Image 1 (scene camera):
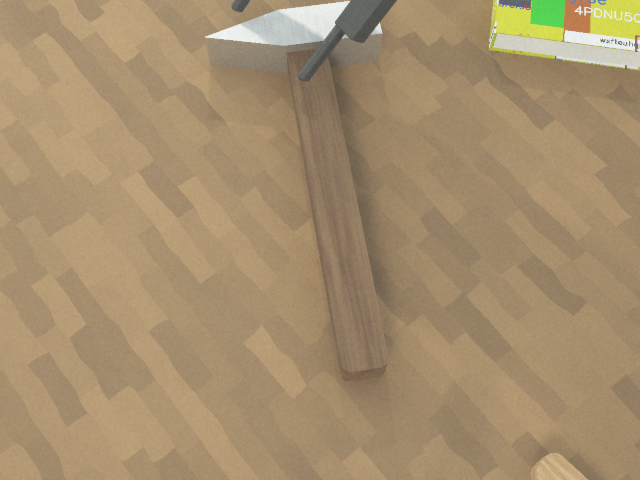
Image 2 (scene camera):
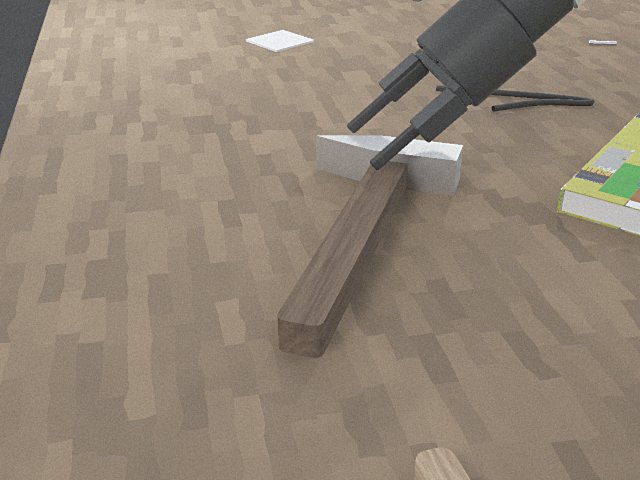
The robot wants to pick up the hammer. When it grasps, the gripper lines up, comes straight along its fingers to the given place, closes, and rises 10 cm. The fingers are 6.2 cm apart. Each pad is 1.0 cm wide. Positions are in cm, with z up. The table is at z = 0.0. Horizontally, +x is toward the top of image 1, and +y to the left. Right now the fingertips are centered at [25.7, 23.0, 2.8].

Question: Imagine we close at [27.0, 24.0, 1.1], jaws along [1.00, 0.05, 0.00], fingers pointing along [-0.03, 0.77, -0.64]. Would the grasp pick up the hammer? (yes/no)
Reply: yes

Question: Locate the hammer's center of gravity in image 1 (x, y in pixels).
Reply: [311, 55]
